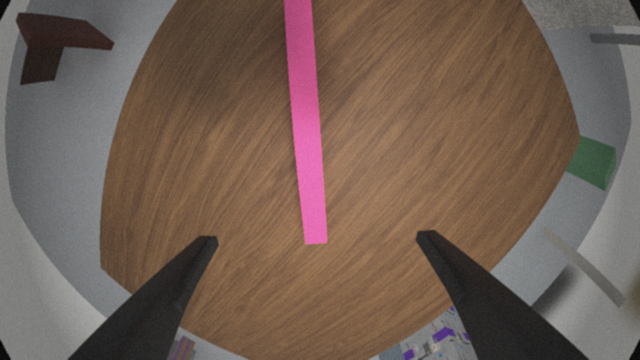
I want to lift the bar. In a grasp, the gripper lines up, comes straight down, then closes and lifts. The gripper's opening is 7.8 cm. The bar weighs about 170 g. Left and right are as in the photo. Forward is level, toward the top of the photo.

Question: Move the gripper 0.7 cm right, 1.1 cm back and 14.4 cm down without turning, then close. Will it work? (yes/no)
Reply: yes
